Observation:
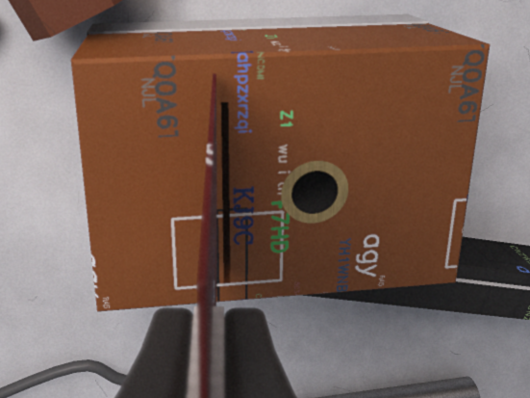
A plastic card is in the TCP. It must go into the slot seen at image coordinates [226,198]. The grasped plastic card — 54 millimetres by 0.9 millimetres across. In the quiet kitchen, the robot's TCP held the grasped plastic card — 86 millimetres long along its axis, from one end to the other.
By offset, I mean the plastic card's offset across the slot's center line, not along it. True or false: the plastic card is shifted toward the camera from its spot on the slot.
True
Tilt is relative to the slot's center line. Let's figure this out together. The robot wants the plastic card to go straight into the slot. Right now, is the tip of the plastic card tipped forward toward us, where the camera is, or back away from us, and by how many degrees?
Back away from us, 2 degrees.
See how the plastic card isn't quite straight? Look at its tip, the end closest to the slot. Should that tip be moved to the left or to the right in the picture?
Left
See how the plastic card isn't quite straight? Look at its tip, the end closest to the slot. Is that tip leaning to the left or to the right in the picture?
Right
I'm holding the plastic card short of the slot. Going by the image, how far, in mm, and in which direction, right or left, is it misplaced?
1.3 mm, left
